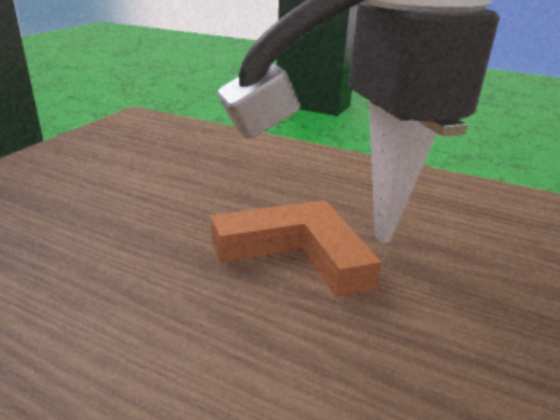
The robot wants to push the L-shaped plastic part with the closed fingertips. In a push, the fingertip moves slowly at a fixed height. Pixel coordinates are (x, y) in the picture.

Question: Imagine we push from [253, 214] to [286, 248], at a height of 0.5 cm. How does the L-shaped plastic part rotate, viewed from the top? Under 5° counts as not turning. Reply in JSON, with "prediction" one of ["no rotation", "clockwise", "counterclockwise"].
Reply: {"prediction": "counterclockwise"}
